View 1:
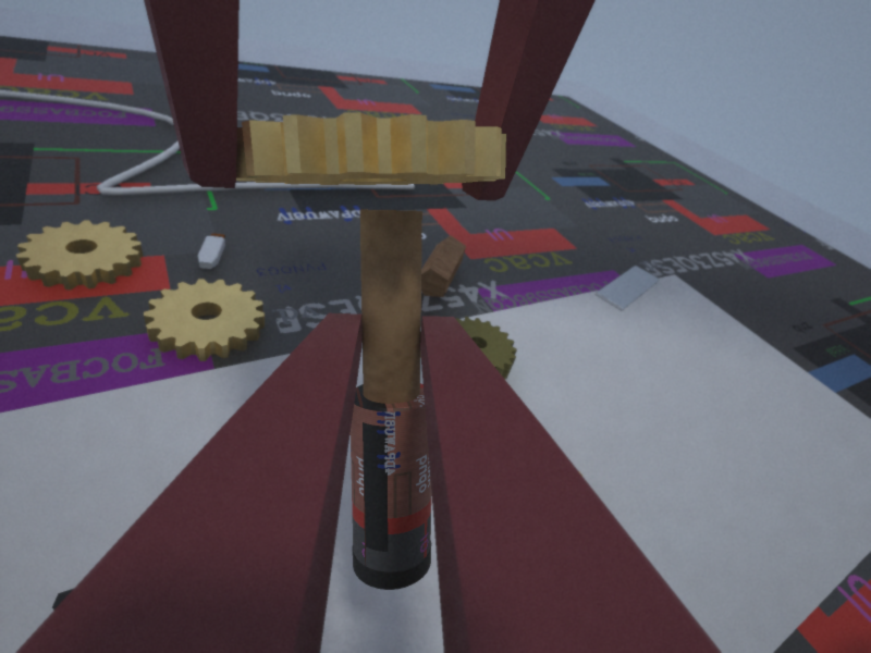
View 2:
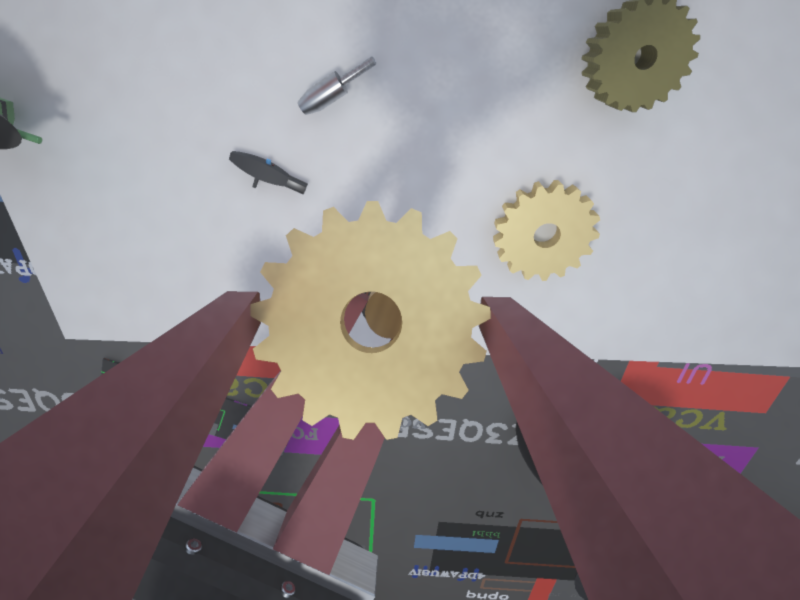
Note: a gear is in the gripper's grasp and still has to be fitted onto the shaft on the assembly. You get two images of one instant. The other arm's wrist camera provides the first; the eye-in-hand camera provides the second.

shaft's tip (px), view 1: [391, 210]
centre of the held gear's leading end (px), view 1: [373, 180]
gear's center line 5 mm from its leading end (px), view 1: [372, 155]
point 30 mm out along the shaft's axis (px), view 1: [390, 59]
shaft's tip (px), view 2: [391, 312]
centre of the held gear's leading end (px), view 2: [372, 318]
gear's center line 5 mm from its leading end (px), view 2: [372, 320]
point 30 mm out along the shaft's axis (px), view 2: [395, 327]
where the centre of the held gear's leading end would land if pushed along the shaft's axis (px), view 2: [373, 316]
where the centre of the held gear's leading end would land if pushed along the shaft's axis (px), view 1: [373, 210]
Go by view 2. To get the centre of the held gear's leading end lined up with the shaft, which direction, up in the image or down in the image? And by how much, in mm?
up, 0.9 mm
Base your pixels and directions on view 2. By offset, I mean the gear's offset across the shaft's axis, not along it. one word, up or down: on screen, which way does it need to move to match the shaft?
up
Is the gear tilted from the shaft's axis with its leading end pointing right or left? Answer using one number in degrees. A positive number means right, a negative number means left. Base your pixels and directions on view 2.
2
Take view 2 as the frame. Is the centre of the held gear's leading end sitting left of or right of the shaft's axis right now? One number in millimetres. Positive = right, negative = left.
-4.7
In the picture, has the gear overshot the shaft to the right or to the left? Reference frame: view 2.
It has overshot to the left.
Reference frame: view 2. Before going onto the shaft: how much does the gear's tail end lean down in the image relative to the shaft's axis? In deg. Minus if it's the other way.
-1
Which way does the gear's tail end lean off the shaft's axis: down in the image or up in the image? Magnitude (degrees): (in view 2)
up, 1 degree
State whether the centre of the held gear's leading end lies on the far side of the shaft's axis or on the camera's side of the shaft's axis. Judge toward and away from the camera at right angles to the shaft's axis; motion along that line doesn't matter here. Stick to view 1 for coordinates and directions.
camera's side
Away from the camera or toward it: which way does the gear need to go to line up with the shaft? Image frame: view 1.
away
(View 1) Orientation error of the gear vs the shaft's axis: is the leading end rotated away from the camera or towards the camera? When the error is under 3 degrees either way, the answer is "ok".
ok
